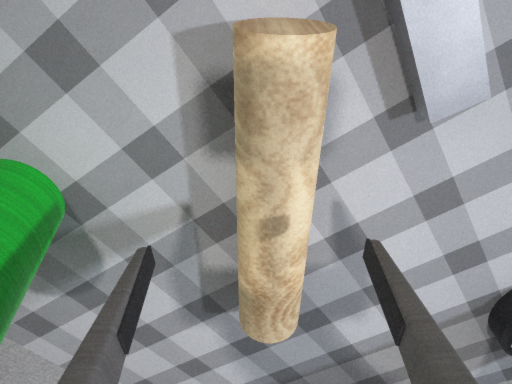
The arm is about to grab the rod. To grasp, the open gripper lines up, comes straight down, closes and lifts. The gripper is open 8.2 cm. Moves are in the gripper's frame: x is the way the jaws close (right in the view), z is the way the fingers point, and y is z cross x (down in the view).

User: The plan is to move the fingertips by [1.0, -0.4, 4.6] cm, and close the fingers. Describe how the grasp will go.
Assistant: It's held firmly, and lifts cleanly.

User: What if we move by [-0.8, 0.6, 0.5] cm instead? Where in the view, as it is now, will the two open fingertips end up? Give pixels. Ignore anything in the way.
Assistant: [140, 257] and [339, 250]

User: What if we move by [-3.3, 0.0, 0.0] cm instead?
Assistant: [68, 257] and [279, 250]

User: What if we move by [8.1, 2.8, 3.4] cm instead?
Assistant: [336, 242] and [495, 237]
